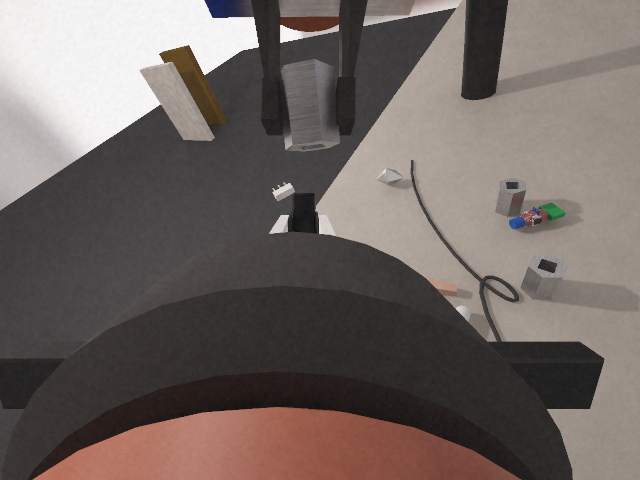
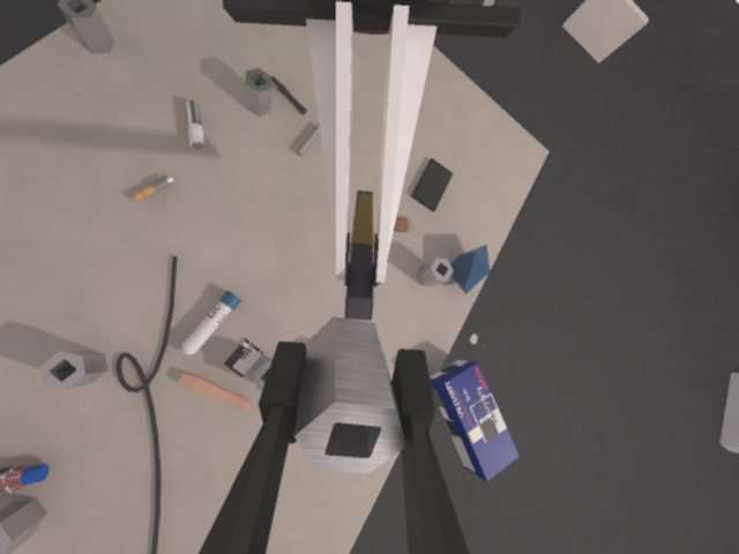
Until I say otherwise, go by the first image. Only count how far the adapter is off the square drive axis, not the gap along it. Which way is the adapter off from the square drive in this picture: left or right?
right
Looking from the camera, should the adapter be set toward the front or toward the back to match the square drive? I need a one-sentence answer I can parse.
It should be set toward the back.
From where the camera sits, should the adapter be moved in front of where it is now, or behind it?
behind
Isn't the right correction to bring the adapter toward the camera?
No
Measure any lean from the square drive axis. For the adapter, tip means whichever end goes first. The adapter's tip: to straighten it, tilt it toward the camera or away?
Toward, by 6°.
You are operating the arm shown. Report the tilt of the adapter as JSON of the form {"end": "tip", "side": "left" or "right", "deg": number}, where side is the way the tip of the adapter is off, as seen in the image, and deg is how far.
{"end": "tip", "side": "right", "deg": 6}
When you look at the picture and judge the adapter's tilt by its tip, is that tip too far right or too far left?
The tip is too far right.
